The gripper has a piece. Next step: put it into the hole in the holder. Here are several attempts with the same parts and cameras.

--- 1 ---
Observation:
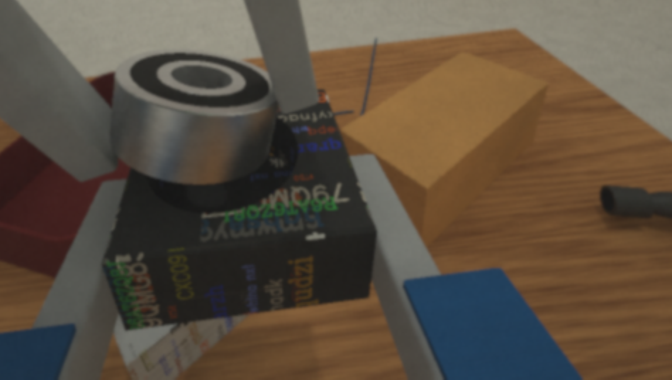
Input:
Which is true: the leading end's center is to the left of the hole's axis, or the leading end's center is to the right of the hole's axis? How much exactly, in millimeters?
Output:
Left, 7.4 mm

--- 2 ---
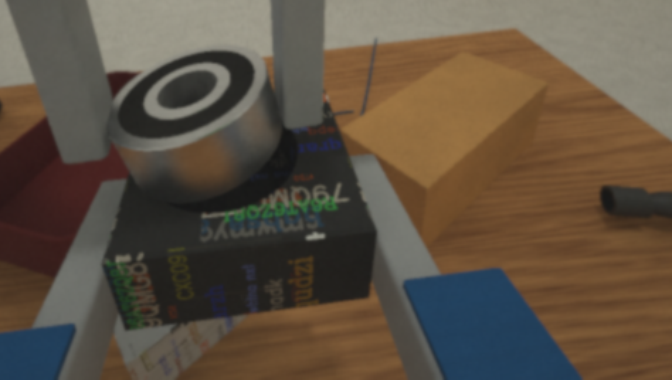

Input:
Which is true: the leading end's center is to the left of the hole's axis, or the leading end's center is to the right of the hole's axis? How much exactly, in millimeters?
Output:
Left, 3.5 mm

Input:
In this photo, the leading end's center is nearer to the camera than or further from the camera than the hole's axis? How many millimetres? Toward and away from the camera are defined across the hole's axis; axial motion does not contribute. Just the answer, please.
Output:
Further, 0.9 mm

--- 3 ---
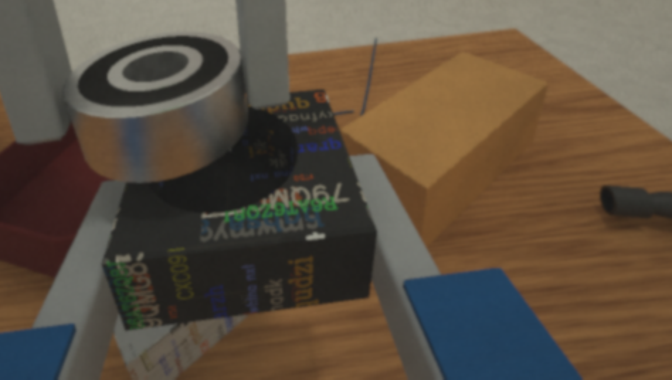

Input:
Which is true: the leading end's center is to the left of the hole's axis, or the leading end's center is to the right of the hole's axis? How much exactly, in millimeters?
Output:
Left, 13.0 mm
